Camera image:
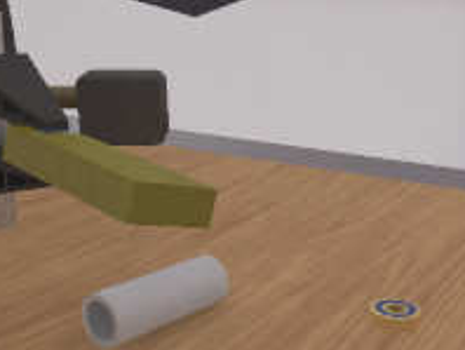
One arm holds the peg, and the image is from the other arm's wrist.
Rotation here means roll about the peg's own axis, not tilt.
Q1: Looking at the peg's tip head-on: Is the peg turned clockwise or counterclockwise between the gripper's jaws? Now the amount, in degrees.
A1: 13° clockwise
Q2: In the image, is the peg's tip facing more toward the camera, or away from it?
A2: toward
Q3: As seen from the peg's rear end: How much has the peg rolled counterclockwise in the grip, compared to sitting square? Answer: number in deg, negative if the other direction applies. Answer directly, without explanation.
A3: 13
